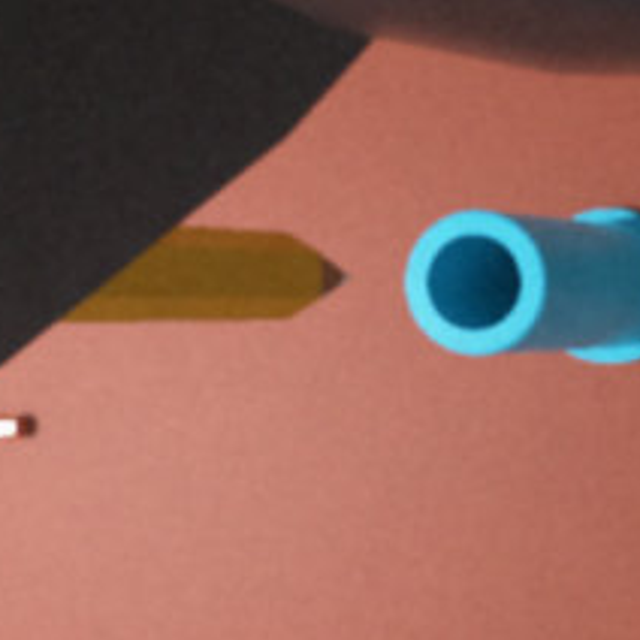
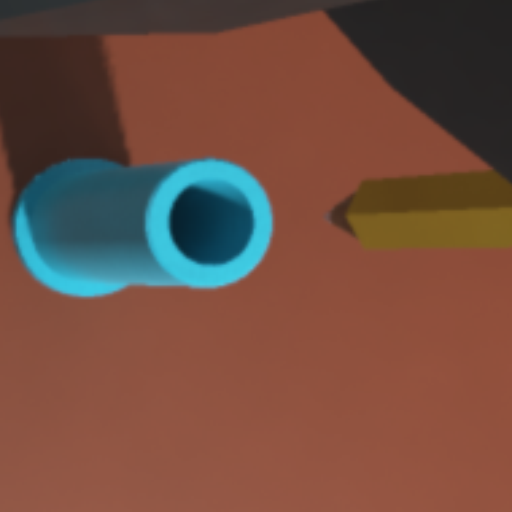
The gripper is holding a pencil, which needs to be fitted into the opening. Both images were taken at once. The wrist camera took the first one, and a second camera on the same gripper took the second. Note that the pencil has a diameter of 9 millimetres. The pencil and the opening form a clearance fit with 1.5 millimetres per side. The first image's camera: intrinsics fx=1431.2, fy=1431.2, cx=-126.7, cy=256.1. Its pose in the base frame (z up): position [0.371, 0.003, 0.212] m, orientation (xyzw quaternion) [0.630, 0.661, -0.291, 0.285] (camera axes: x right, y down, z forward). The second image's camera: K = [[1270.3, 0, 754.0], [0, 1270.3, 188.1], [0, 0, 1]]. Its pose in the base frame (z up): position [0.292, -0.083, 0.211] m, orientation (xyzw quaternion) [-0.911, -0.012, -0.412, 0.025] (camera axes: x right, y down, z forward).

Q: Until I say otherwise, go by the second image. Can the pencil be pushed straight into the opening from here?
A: Yes. It's lined up and straight, so guide it straight in.
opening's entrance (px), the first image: [472, 282]
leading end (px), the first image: [346, 277]
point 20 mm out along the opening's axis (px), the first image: [389, 280]
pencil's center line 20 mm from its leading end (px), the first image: [239, 274]
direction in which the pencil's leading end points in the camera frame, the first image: [0.74, 0.02, 0.67]
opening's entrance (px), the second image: [212, 222]
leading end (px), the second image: [327, 216]
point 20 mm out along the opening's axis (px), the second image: [287, 219]
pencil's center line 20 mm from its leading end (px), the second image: [423, 212]
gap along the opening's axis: 29.6 mm
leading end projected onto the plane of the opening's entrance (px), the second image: [211, 221]
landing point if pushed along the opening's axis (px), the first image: [474, 281]
